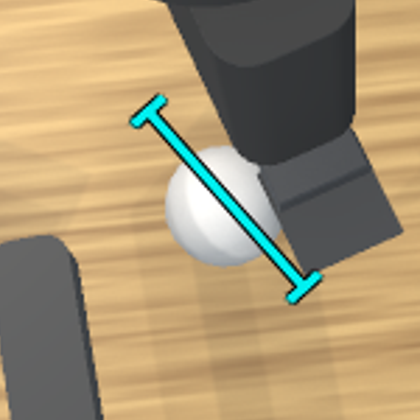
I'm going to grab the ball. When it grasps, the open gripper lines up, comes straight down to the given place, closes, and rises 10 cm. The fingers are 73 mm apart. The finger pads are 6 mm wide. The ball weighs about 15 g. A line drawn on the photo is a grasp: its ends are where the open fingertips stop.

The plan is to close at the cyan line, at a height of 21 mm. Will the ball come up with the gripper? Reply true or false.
true
